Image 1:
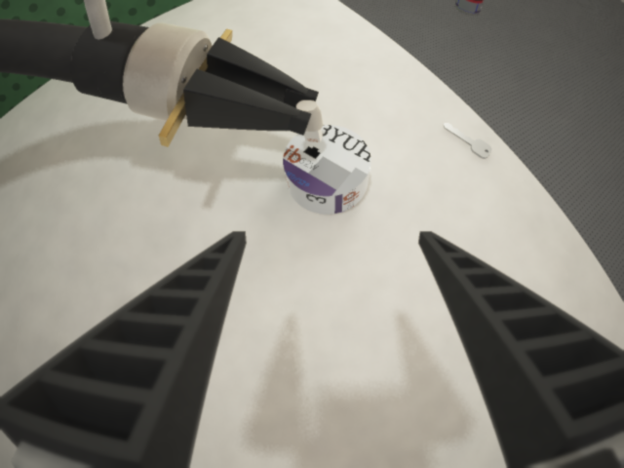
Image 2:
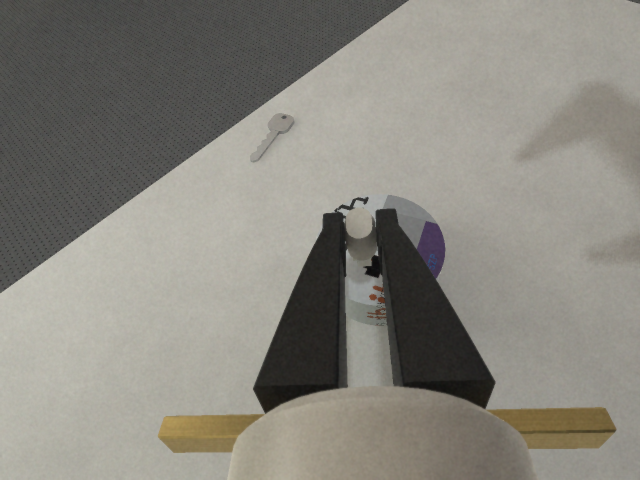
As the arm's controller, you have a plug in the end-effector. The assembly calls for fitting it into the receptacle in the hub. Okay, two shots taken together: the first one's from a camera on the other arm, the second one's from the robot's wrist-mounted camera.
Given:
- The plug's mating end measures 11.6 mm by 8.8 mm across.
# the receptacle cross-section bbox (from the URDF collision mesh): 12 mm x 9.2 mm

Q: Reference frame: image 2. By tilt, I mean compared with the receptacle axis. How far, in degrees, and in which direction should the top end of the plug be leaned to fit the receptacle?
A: 2.1° to the right
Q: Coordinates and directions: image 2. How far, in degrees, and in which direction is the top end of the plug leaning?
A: 2.1° to the left
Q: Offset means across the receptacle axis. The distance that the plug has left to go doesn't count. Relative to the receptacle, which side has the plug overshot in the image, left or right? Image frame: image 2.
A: Left
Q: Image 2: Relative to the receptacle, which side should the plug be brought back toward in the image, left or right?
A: Right
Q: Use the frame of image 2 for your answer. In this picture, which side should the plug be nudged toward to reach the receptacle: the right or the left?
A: It should be nudged toward the right.
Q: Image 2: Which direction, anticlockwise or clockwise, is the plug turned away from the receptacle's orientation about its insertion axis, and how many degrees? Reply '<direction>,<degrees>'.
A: anticlockwise,22.6
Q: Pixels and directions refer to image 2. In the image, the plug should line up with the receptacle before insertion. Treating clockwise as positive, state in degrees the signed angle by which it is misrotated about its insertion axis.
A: -22.6°
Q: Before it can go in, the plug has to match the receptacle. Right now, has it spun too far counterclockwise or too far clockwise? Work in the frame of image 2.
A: counterclockwise
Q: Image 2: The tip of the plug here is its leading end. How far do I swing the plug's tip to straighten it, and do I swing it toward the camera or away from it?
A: 6.3°, toward the camera
